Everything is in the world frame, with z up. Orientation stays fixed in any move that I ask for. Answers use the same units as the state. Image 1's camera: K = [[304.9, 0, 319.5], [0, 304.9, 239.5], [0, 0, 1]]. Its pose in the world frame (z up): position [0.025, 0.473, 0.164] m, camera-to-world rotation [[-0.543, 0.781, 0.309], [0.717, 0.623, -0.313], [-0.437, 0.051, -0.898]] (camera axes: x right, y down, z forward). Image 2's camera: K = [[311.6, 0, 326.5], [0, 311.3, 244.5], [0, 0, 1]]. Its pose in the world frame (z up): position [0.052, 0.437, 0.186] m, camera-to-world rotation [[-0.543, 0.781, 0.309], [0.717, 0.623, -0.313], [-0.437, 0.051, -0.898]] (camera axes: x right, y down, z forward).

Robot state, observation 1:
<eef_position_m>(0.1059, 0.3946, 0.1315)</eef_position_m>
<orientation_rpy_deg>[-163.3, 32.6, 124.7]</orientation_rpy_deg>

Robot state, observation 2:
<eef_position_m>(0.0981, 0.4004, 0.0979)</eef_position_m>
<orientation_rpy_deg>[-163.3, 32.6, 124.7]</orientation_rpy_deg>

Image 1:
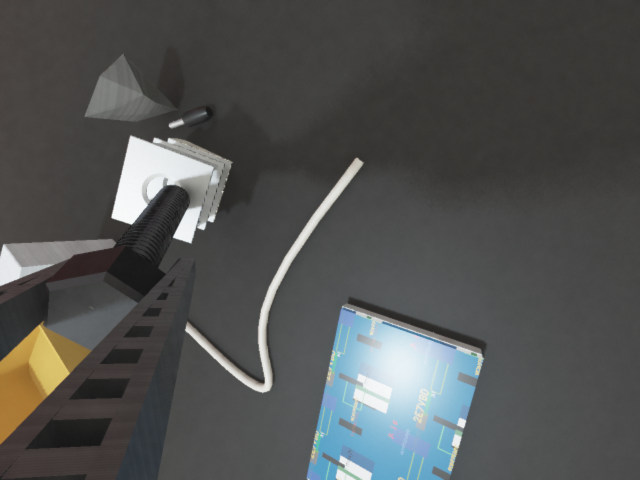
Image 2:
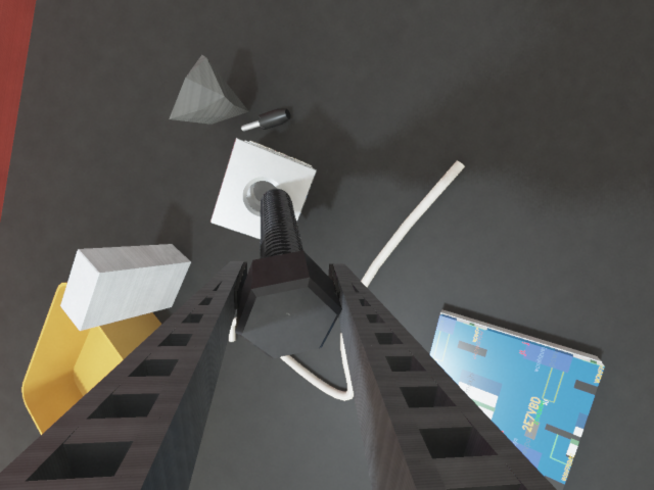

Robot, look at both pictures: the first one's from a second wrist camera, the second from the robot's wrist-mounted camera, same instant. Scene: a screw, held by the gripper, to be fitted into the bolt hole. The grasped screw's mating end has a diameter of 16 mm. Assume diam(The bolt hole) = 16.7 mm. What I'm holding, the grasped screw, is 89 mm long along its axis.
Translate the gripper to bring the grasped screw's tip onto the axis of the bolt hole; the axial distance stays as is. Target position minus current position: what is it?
(0.0015, -0.0056, 0.0040)
